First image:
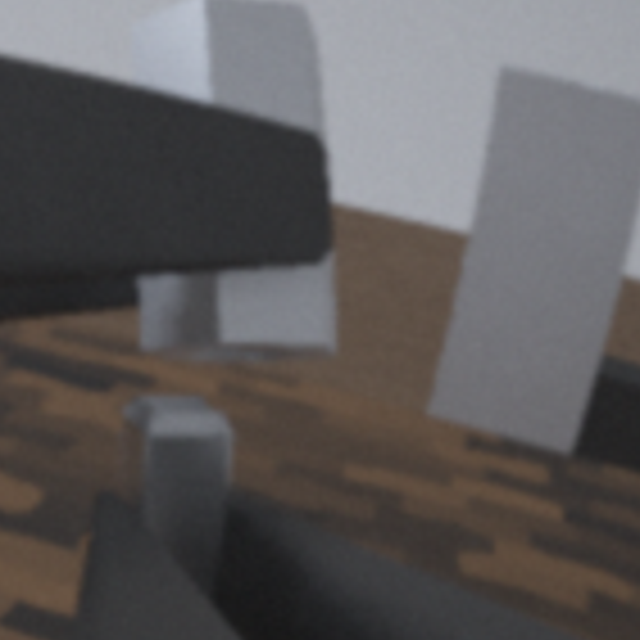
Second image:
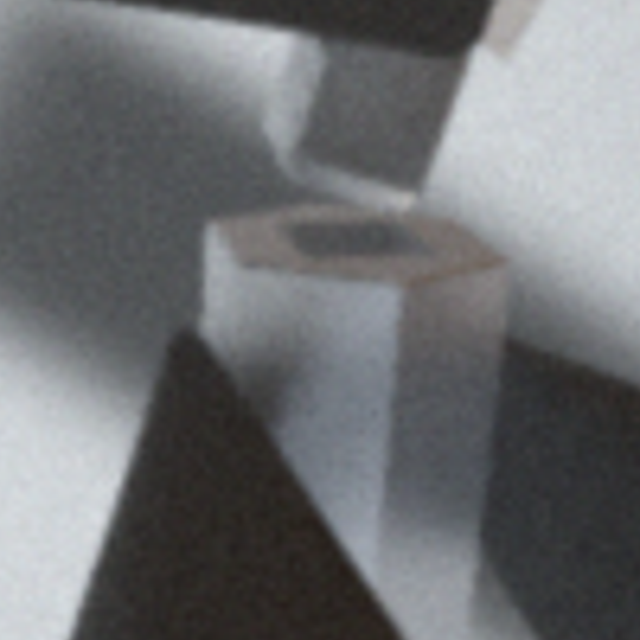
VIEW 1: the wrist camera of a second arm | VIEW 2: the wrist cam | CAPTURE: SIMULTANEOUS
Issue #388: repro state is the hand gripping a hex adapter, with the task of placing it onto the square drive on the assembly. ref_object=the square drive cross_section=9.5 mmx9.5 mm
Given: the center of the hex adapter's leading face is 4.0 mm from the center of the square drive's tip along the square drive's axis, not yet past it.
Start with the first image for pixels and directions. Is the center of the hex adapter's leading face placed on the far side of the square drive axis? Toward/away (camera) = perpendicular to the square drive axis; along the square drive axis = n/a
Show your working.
The first image: leading end at x=241, y=355, square drive at x=178, y=404
The second image: leading end at x=355, y=238, square drive at x=330, y=187
Let g be the gap along the axis, d the offset away from the first image's camera, and s the offset to the right in the first image
s ≈ 6.3 mm
In the first image it looks 5.9 mm out along the axis: 0.97 g + 0.26 d - 0.01 s = 5.9
In the second image it looks 3.0 mm across the axis (right is positive): 0.81 d - 0.58 s = 3.0
Solving: g = 3.9 mm, d = 8.2 mm
Final answer: Yes
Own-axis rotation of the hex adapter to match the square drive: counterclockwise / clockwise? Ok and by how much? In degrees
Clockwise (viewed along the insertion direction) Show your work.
Across its leading end, its midline runs from x=146, y=352 to x=330, y=357
Matched to the square drive, that would run from x=148, y=352 to x=328, y=358
So it's rolled about 3° clockwise
Final answer: Counterclockwise, 3 degrees
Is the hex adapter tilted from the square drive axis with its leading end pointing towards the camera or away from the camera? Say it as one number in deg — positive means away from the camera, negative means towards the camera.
-17
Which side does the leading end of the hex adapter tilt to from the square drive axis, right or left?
Right
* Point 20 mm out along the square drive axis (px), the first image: x=189, y=209
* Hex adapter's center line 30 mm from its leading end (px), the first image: x=231, y=92
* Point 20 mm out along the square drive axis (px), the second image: x=224, y=463
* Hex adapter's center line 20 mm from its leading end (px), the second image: x=335, y=494
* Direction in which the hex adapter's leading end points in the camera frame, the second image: [0.00, -0.97, -0.25]
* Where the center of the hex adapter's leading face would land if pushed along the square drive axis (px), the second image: x=374, y=187
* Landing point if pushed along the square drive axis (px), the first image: x=238, y=390
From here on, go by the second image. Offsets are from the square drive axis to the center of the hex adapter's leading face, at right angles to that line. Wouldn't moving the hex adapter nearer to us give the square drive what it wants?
Yes
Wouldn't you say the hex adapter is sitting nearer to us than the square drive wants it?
No
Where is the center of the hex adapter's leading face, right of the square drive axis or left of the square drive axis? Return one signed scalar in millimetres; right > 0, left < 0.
2.8
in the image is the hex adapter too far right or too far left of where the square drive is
too far right
